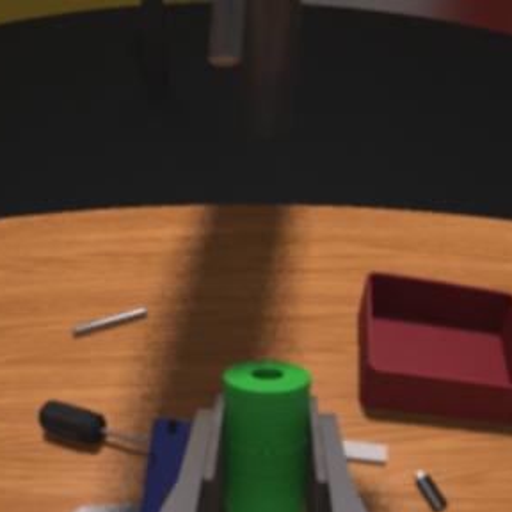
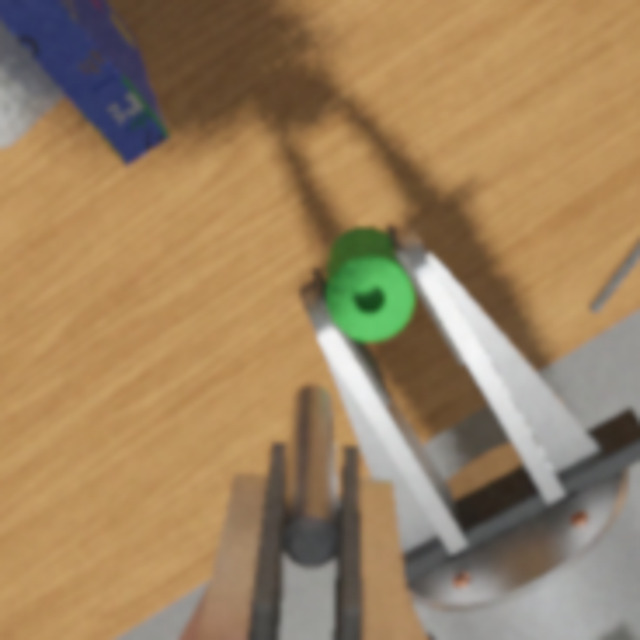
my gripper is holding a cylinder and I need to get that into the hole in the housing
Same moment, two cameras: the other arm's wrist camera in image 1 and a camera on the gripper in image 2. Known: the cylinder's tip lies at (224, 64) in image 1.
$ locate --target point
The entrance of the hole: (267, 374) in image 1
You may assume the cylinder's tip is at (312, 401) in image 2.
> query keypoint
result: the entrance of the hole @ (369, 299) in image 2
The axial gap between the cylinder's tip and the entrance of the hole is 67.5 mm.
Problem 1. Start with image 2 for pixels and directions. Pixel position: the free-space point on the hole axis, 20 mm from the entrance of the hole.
(372, 321)

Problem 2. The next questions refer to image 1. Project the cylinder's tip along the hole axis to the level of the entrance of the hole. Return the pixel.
(222, 365)

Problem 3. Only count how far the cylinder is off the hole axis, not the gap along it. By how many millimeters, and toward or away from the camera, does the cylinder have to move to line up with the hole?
5.3 mm toward the camera.

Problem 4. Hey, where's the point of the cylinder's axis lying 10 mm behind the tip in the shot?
(227, 21)

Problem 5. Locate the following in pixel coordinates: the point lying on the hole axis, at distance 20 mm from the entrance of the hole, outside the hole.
(269, 285)

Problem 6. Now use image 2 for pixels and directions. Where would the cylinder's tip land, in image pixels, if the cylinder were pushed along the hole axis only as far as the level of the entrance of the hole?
(318, 304)

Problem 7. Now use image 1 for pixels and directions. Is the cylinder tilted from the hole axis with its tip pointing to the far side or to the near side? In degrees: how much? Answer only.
near side, 1 degree

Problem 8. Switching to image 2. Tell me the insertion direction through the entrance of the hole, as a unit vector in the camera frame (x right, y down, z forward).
[0.01, -0.42, 0.91]

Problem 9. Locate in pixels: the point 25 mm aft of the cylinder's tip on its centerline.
(311, 452)

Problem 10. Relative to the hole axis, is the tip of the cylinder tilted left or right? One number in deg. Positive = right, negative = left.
-1

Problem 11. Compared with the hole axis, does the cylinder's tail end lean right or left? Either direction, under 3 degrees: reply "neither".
neither

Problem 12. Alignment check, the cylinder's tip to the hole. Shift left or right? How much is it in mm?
right, 11.4 mm

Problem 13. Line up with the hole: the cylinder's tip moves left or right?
right

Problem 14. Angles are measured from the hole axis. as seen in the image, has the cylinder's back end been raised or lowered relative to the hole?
it's been raised.
